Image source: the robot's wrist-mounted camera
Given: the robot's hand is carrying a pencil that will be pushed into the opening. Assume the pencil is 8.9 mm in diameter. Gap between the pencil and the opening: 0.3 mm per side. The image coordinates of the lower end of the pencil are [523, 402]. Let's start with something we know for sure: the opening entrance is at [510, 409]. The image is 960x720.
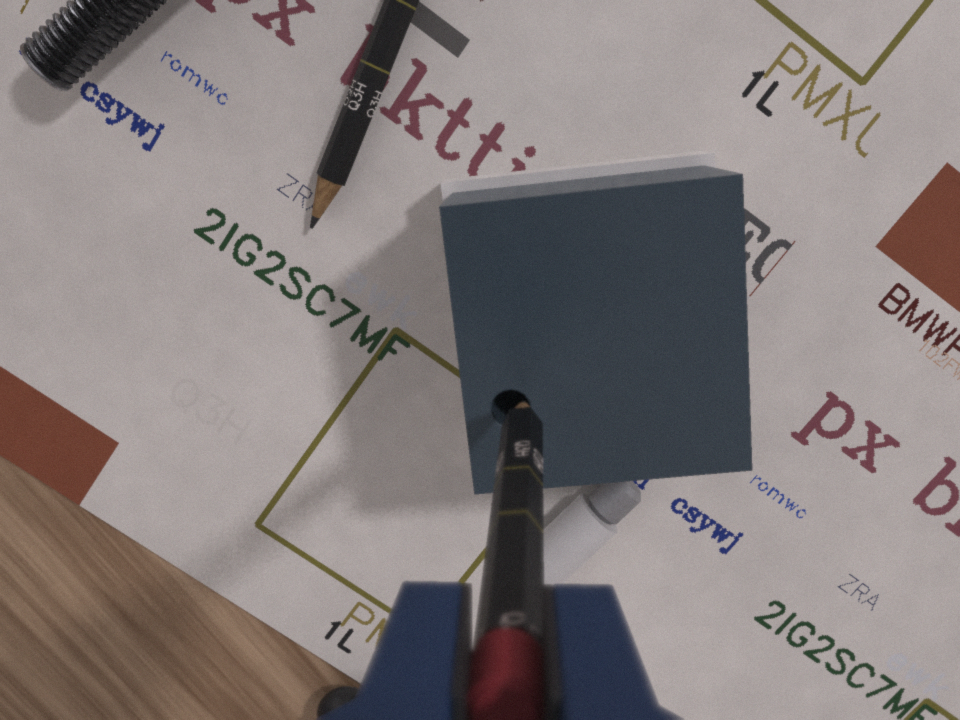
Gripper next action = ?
Move the pencil 3.0 mm to the left and 3.9 mm further from the camera. Then guide it straight in.
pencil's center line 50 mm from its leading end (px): [518, 489]
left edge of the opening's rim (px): [491, 408]
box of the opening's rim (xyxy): [491, 390, 530, 427]
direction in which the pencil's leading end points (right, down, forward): [0.06, -0.26, 0.96]
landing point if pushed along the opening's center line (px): [523, 393]
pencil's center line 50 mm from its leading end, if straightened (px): [525, 489]
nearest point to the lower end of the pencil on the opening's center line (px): [510, 418]
